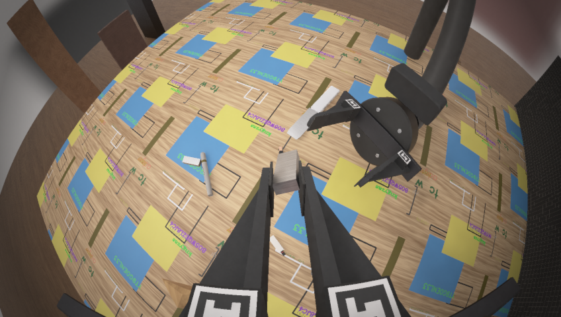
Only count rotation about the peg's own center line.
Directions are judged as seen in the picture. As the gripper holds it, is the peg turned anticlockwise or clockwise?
anticlockwise
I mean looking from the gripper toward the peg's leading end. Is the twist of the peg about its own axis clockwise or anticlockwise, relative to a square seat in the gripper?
anticlockwise
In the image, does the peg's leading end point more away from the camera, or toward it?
away
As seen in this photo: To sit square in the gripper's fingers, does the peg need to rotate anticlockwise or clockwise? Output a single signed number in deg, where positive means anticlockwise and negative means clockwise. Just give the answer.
-16
